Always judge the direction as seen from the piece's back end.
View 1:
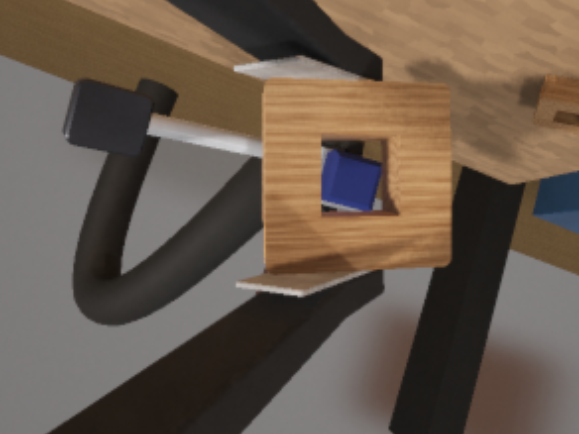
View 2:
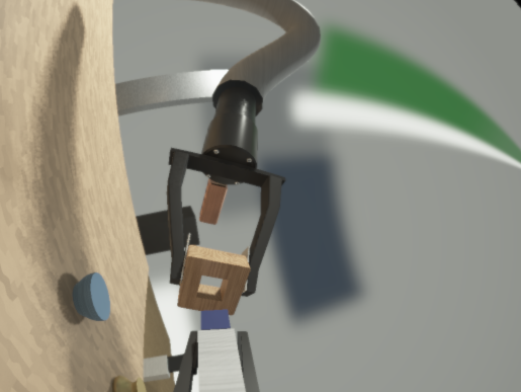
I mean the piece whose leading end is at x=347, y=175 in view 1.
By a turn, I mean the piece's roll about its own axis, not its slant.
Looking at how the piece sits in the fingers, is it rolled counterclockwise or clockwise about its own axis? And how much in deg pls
0 degrees
